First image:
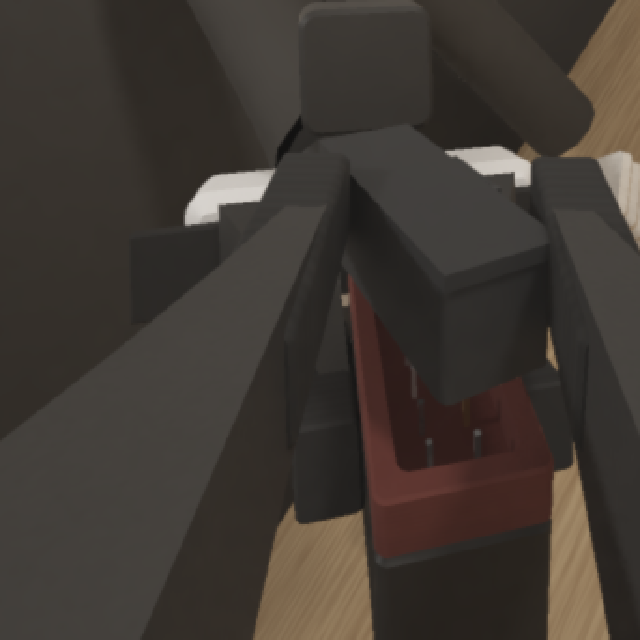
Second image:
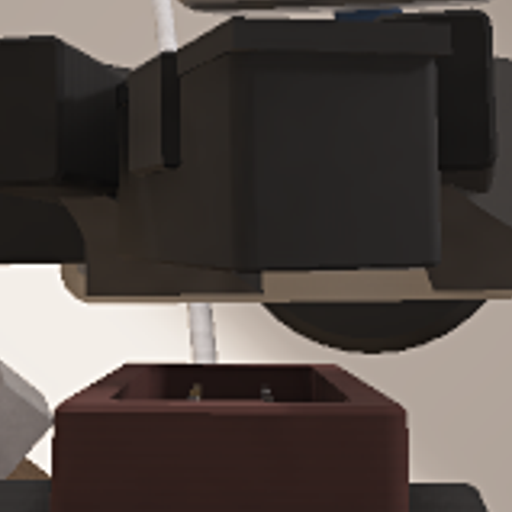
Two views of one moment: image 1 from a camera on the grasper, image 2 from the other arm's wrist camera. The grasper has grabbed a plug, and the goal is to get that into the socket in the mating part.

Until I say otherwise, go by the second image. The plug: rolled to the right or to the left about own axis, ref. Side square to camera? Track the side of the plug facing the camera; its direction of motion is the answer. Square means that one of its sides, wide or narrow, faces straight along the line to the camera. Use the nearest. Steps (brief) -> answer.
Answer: Across its leading end, its midline runs from [163, 264] to [337, 259]
Square to the camera, that would run from [161, 263] to [344, 259]
So it's rolled about 18° to the right
So: Right
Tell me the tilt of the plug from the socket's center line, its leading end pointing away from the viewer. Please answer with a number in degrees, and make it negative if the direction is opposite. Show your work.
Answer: If it were straight, the plug would be seen about 92° from end-on
It's seen about 88° from end-on
Its tail end leans 92 - 88 = 4° toward the viewer, so its leading end points away from the viewer
So: +4
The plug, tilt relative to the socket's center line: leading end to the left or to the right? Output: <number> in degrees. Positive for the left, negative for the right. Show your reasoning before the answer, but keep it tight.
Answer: Leading end at [252, 261]
10 mm back along its center line: [250, 136]
If it were straight, that would be at [253, 136]
The difference has a component of 3.2 px to the left
At about 12.44 px/mm, that's 3.2 / 12.44 = 0.3 mm
Its tail end leans asin(0.3 / 10) = 2° that way, so its leading end points to the right
So: -2
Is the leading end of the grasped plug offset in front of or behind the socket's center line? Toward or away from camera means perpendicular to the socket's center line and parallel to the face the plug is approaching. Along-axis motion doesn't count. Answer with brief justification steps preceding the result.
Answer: The second image: leading end at [252, 261], socket at [230, 379]
The first image: leading end at [421, 293], socket at [431, 337]
Let g be the gap along the axis, d the offset away from the second image's camera, and s the offset to the right in the second image
s ≈ 1.7 mm
In the second image it looks 9.2 mm out along the axis: 1.0 g + 0.07 d = 9.2
In the first image it looks 5.3 mm out along the axis: 0.76 g - 0.64 d - 0.11 s = 5.3
Solving: g = 9.0 mm, d = 2.2 mm
So: Behind
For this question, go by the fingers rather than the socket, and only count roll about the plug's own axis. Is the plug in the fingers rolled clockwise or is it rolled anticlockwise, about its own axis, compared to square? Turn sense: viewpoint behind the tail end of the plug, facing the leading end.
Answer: Anticlockwise
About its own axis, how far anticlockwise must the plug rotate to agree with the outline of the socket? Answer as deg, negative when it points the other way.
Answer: -17
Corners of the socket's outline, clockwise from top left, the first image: [365, 260], [452, 248], [524, 448], [397, 474]
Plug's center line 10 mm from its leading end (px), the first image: [421, 223]
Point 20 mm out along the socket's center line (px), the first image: [429, 210]
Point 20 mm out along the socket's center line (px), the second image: [232, 120]
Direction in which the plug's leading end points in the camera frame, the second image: [0.02, 1.00, -0.07]
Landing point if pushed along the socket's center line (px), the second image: [252, 377]
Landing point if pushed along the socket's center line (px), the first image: [422, 350]
